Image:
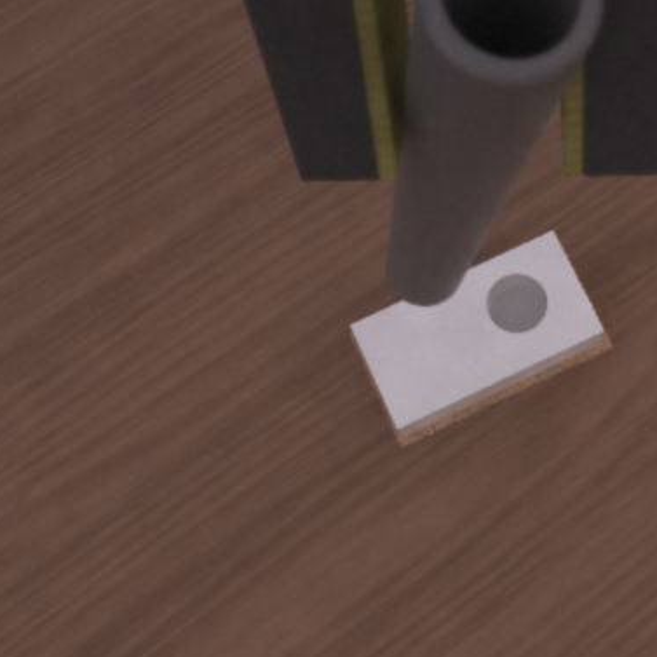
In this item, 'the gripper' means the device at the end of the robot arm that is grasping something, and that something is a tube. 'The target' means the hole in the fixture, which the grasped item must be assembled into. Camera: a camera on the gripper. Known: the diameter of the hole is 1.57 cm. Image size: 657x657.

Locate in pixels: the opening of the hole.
(516, 303)
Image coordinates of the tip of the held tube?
(424, 267)
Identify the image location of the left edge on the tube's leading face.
(384, 266)
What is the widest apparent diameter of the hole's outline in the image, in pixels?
61
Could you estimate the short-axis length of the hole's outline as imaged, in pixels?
59
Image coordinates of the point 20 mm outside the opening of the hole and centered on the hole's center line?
(514, 283)
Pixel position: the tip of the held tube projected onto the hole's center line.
(502, 185)
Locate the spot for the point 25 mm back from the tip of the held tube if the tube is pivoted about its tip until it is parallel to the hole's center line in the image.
(405, 222)
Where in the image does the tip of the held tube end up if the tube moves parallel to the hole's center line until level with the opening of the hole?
(464, 360)
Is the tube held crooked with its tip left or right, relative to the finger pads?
Left
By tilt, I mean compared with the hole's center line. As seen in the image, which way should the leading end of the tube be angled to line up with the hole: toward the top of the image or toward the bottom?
bottom
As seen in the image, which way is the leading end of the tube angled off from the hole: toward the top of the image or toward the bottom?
top
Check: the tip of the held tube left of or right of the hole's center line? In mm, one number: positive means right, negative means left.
-13
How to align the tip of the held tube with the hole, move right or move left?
Right
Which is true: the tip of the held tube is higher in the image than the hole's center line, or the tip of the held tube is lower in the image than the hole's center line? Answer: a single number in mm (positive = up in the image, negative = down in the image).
-15
